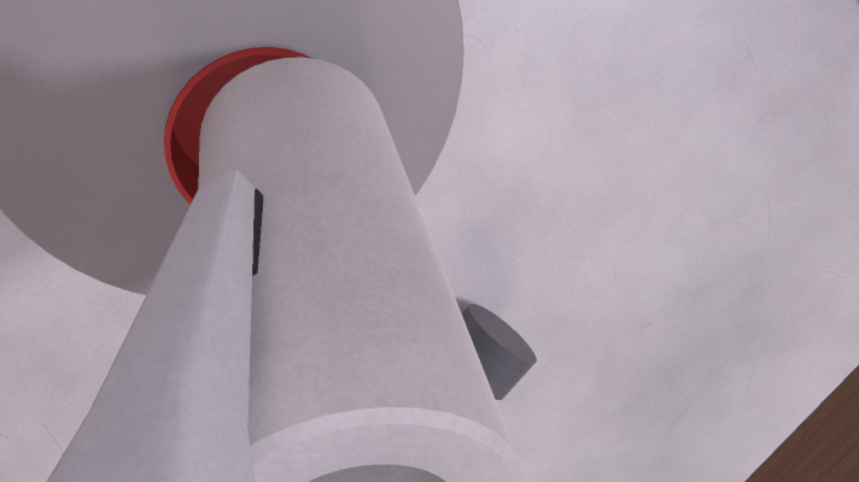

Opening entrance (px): (264, 144)
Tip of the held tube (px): (293, 141)
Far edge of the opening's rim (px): (294, 219)
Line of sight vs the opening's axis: 23 deg
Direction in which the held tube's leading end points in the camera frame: [-0.12, -0.56, 0.82]
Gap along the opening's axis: 3.6 mm
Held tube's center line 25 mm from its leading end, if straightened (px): (317, 196)
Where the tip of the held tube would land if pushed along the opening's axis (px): (290, 134)
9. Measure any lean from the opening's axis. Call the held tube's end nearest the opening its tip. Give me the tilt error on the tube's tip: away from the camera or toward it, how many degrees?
Toward the camera, 8°
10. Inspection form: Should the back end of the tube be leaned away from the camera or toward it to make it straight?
The back end should be leaned 8° toward the camera.
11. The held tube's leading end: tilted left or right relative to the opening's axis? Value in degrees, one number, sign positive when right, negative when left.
7
